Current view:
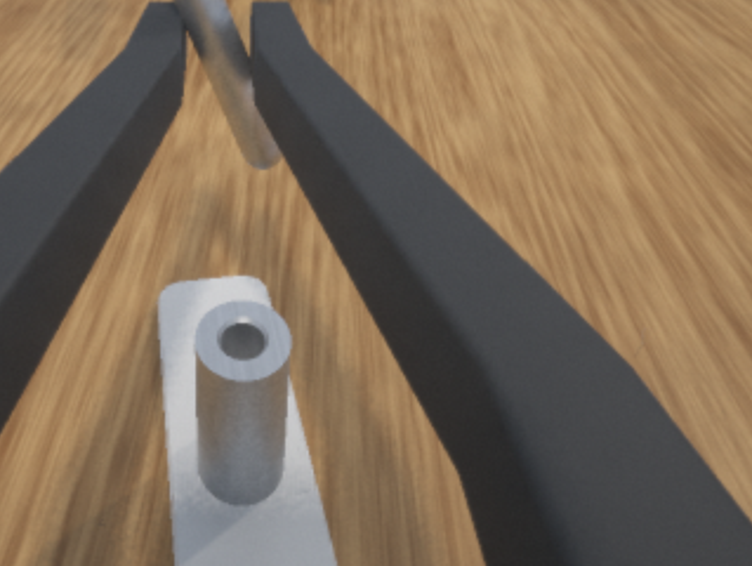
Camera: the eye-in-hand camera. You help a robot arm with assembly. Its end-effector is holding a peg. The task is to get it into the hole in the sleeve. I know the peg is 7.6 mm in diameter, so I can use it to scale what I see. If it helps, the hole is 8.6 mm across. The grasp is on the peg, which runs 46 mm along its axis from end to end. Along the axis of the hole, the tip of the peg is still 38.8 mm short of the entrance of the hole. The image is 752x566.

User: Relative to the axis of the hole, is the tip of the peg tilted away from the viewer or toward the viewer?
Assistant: Toward
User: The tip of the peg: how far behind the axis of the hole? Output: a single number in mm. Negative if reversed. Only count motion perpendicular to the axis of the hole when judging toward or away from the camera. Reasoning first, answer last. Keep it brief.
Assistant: Tip at [270, 164], hole at [242, 338]
Gap along the axis ≈ 38.8 mm
Pushed straight in, it lands at [264, 328]
Its miss has a component of 10.7 px away from the viewer
Scale that way ≈ 4.27 px/mm
Offset = 10.7 / 4.27 = 2.5 mm
So: 2.5
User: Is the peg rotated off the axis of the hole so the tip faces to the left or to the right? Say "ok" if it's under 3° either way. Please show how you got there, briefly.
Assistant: Tip at [270, 164]
30 mm back along its center line: [205, 13]
If it were straight, that would be at [275, 5]
The difference has a component of 70.7 px to the left
At about 6.36 px/mm, that's 70.7 / 6.36 = 11.1 mm
Its rear end leans asin(11.1 / 30) = 22° that way, so its tip points to the right
So: Right
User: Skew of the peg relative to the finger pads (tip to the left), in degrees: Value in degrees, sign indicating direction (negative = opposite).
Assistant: -22
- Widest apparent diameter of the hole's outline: 45 px
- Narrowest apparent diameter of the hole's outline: 37 px
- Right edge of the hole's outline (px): [265, 339]
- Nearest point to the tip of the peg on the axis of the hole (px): [246, 172]
